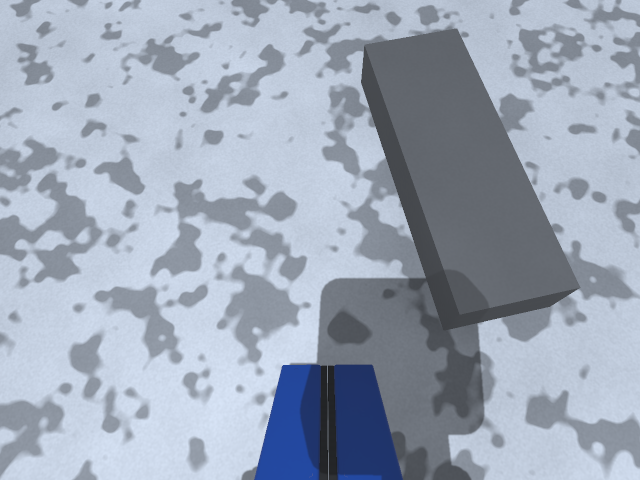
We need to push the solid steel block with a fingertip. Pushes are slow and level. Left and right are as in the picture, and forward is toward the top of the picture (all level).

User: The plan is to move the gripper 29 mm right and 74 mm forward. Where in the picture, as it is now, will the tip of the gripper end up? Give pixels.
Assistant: (420, 127)

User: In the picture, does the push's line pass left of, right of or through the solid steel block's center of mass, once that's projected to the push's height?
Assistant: Left of it

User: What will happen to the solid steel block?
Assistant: It slides, and turns clockwise by about 10° (seen from above).

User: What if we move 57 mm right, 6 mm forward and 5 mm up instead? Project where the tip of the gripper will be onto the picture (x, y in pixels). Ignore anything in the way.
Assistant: (576, 352)

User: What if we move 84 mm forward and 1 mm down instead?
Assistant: (325, 104)
